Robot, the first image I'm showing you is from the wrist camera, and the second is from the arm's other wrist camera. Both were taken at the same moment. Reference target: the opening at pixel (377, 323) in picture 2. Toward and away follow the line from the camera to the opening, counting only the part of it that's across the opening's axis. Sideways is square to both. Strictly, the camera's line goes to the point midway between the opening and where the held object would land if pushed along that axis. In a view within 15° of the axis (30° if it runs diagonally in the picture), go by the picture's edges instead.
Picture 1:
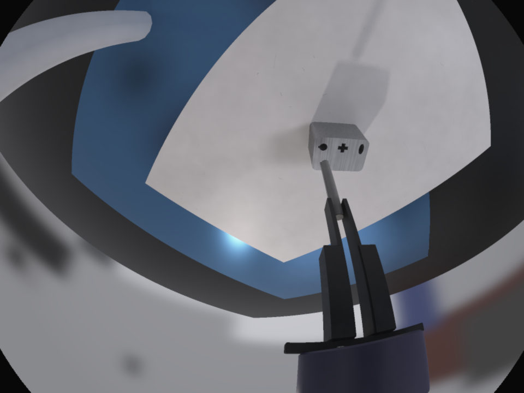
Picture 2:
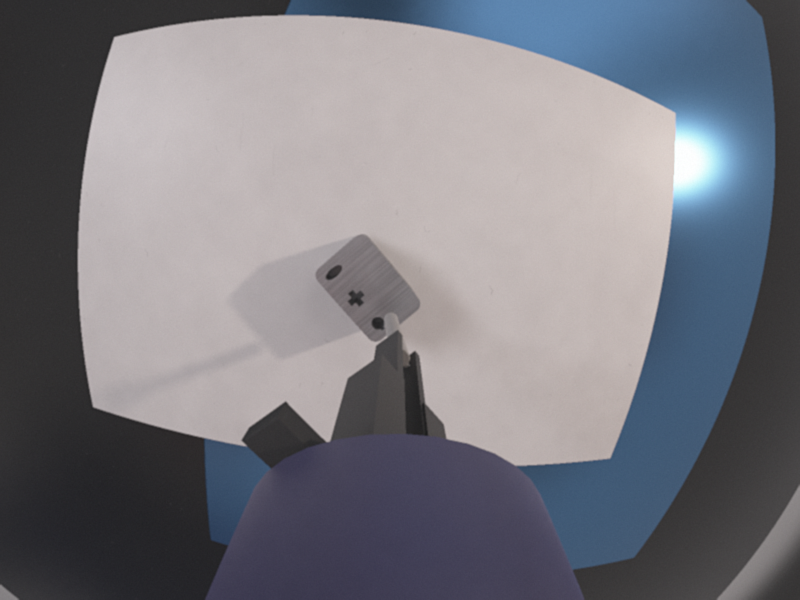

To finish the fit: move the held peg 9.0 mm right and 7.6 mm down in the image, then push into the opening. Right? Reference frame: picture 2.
Not yet. That move goes the wrong way. Move the held peg 9.0 mm left and 7.6 mm down in the image. Then slide it straight in.

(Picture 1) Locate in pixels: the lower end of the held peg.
[324, 162]

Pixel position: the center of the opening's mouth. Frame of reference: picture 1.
[323, 147]

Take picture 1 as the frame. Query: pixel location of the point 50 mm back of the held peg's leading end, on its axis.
[332, 192]

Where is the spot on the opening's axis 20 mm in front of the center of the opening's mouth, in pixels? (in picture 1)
[326, 155]

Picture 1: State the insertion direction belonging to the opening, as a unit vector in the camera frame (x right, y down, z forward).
[0.09, -0.71, 0.70]

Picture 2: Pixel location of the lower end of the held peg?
[390, 319]

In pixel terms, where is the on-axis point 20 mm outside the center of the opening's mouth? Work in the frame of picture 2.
[378, 330]

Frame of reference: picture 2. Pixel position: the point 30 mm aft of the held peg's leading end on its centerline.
[393, 330]

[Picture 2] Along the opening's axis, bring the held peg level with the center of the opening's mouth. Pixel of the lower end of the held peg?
[389, 313]

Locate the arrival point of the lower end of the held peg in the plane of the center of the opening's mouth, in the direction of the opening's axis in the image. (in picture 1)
[322, 155]

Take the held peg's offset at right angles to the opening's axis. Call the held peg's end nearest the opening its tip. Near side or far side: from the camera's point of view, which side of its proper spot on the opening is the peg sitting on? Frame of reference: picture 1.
Far side

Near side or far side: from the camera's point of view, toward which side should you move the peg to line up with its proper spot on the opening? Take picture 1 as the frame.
Near side
